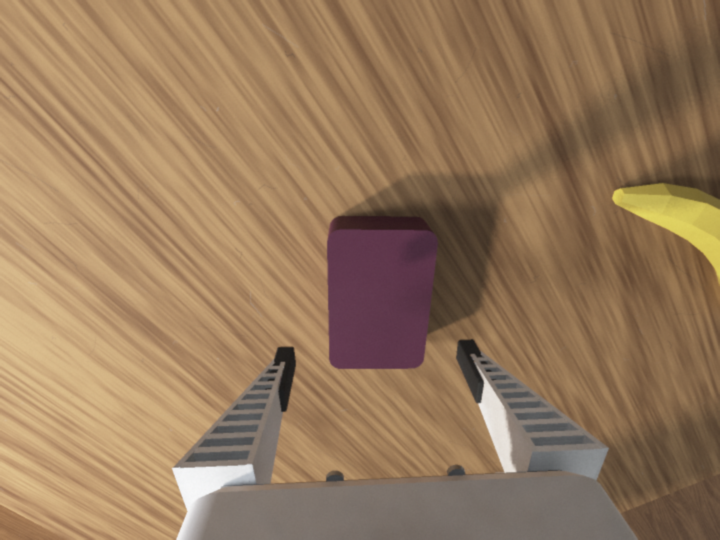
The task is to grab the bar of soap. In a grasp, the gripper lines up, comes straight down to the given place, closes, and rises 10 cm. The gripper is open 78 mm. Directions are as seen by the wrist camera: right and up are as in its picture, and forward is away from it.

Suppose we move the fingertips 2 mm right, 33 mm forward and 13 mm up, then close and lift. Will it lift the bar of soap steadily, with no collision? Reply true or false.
false

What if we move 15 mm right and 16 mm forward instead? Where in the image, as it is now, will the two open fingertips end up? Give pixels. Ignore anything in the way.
(328, 348) and (475, 342)

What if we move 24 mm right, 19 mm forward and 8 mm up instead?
(347, 331) and (491, 326)
